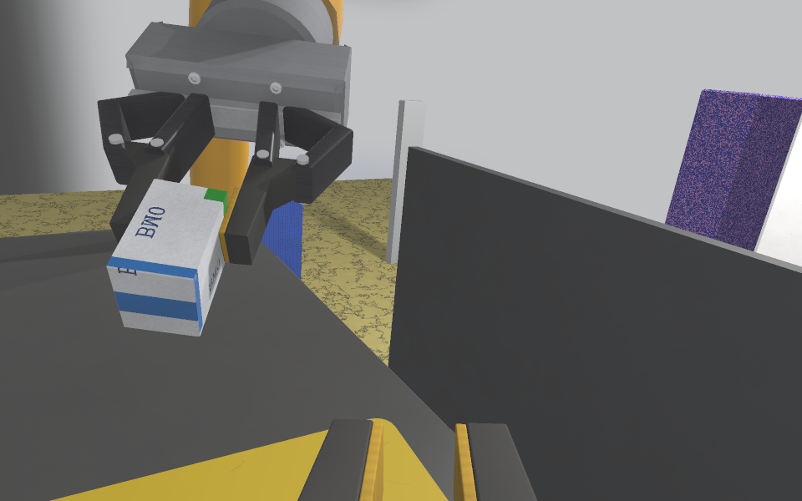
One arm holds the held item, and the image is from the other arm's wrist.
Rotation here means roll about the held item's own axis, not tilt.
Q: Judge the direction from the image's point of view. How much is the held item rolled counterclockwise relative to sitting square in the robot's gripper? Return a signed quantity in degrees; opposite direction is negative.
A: -6

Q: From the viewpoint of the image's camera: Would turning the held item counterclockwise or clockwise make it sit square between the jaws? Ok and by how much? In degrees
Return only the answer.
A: Counterclockwise, 6 degrees

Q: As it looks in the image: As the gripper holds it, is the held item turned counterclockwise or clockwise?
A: Clockwise

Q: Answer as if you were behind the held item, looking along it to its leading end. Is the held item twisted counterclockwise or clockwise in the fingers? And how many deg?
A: Counterclockwise, 6 degrees
